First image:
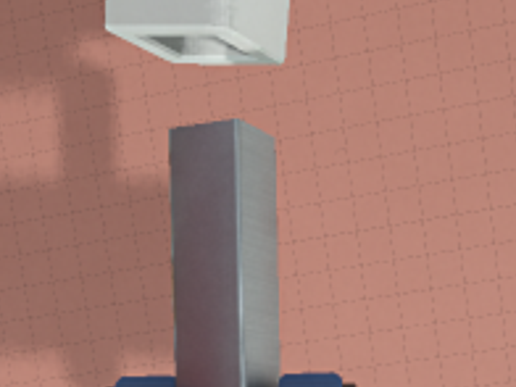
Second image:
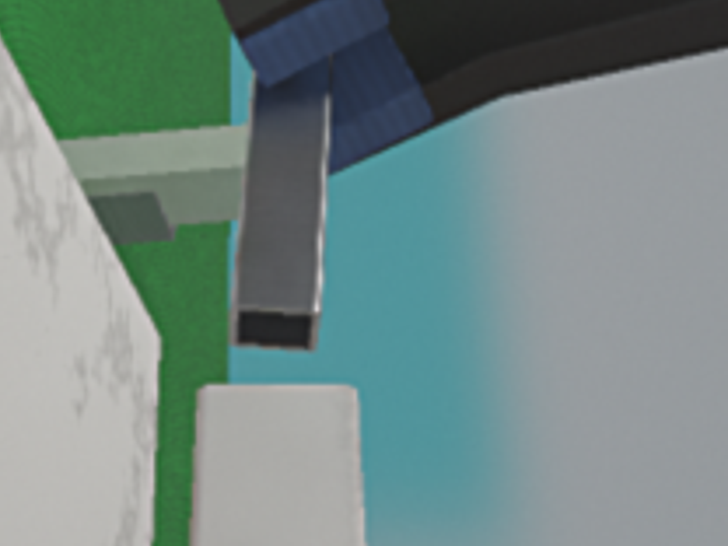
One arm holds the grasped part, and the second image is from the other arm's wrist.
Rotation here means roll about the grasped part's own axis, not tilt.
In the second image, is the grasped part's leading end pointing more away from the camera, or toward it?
Toward
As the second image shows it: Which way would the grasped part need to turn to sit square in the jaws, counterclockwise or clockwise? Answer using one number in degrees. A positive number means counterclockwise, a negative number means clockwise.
22.6
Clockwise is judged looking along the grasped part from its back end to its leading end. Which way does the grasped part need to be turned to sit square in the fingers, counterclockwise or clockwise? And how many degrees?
22.6° clockwise
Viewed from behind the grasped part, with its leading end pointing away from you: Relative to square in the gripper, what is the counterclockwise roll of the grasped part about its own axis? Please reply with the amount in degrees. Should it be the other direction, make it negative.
22.6
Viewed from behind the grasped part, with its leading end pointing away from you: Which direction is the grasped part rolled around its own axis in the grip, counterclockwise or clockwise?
Counterclockwise
